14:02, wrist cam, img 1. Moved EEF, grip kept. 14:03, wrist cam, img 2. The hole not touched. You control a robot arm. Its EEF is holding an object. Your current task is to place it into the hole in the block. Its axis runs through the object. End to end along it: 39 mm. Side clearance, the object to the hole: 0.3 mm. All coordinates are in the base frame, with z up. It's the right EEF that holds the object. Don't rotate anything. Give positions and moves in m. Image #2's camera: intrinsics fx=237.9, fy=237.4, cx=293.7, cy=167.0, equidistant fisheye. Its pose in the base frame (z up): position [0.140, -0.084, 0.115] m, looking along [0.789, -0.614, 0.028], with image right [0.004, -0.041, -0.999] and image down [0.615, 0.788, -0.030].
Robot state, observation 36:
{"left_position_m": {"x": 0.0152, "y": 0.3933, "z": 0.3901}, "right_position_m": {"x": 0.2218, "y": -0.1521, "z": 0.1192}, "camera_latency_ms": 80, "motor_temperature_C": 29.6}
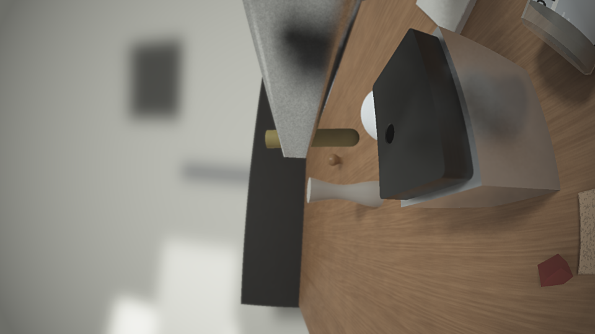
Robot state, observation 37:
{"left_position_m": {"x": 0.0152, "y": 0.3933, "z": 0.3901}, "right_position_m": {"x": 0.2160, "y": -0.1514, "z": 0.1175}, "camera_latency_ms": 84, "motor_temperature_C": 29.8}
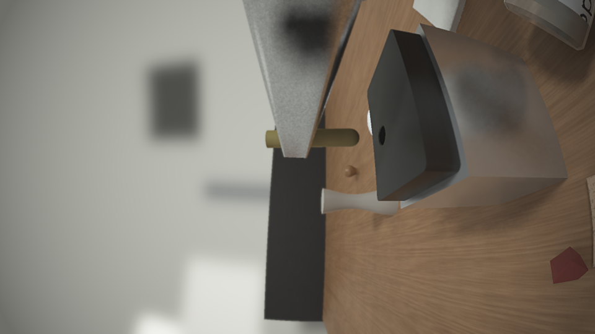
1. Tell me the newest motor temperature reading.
29.8 C
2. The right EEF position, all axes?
{"x": 0.2160, "y": -0.1514, "z": 0.1175}
